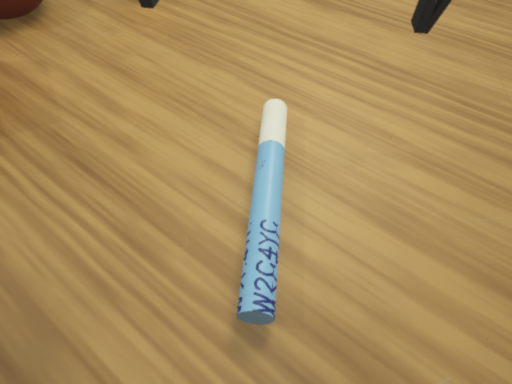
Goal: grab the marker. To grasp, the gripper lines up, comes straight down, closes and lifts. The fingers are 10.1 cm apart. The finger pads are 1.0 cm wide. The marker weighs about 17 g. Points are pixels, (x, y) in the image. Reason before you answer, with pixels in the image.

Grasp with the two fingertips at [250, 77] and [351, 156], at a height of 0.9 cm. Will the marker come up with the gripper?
Way in: clear.
The fingers overlap it by 0.6 cm from their tips.
They meet a corner or a slope.
That's too steep for friction to hold.
Answer: No.
